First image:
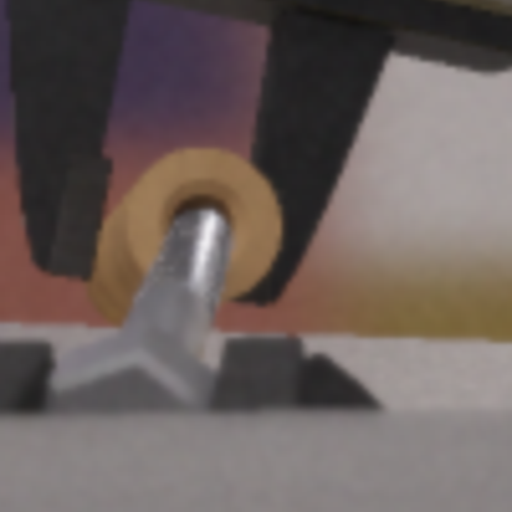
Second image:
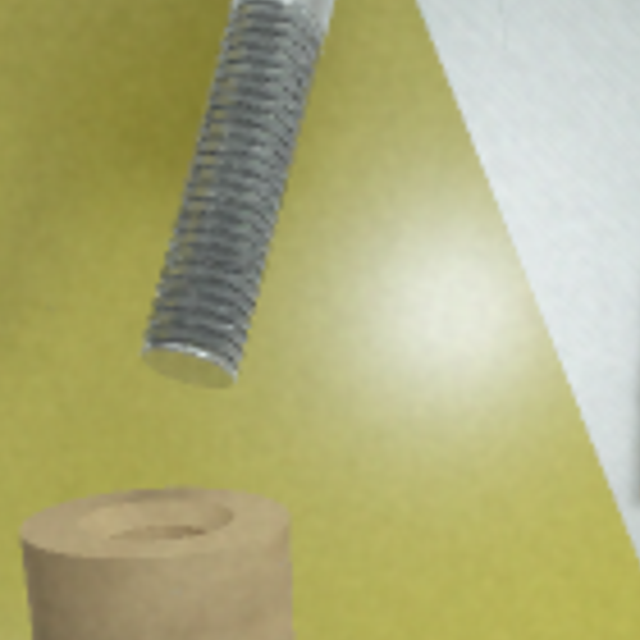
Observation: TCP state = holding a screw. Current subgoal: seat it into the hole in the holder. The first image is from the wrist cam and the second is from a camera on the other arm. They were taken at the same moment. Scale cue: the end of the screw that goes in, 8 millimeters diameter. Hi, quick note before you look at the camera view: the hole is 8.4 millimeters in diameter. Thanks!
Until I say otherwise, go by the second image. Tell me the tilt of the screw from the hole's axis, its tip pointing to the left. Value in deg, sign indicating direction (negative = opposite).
18
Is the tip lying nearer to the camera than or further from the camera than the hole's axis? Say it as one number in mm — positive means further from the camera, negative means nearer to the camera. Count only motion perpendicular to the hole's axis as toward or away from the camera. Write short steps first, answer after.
The second image: tip at [188, 370], hole at [157, 518]
The first image: tip at [200, 240], hole at [205, 223]
Let g be the gap along the axis, d the offset away from the second image's camera, and s the offset to the right in the second image
s ≈ 3.1 mm
In the second image it looks 11.2 mm out along the axis: 0.97 g + 0.26 d = 11.2
In the first image it looks 1.3 mm across the axis (down is positive): 0.8 d - 0.6 s = 1.3
Solving: g = 10.5 mm, d = 4.0 mm
=> 4.0
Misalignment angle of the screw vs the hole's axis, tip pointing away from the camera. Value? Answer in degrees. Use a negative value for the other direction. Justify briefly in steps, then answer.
If it were straight, the screw would be seen about 83° from end-on
It's seen about 107° from end-on
Its tail end leans 107 - 83 = 24° further from the camera, so its tip points nearer to the camera
=> -24
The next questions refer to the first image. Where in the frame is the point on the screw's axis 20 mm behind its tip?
[181, 292]
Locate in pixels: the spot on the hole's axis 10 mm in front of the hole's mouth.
[223, 209]
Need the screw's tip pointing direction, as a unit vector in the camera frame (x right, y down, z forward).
[-0.02, -0.16, 0.99]
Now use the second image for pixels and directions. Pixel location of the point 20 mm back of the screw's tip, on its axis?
[249, 133]
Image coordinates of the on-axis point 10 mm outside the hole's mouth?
[147, 386]
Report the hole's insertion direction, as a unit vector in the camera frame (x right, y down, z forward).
[0.01, 0.94, 0.34]
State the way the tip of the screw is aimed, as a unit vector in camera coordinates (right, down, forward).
[-0.22, 0.97, -0.13]
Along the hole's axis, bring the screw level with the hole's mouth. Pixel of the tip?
[196, 504]
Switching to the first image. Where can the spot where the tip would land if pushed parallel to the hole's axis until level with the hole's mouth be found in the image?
[182, 254]
